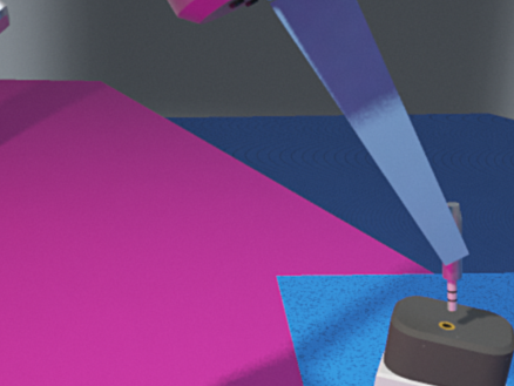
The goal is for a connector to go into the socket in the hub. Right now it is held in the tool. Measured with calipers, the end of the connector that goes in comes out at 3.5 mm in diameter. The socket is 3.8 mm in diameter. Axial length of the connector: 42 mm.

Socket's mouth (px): [446, 325]
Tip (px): [452, 310]
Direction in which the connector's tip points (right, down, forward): [0.03, 0.95, 0.29]
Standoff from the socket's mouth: 7.2 mm
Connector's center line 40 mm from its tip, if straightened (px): [474, 210]
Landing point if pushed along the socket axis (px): [448, 327]
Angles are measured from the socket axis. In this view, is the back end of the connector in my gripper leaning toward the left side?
Yes
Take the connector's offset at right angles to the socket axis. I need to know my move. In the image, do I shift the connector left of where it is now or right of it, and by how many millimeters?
Left of it, 0.8 mm
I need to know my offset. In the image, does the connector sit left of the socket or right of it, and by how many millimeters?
Right of it, 0.8 mm
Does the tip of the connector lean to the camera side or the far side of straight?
It leans to the far side, by 3°.
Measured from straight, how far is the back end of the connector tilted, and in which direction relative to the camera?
3°, toward the camera
